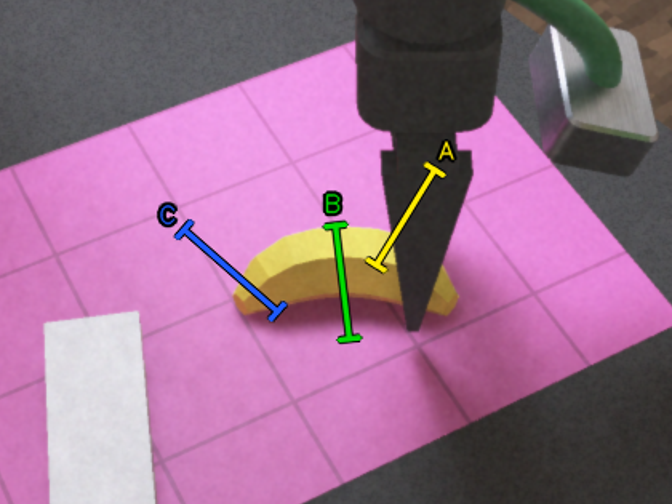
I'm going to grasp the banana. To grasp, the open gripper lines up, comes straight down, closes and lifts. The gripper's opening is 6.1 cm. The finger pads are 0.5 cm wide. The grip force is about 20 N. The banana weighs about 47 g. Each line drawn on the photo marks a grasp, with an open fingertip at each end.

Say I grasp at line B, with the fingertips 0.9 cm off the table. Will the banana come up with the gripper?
Yes.
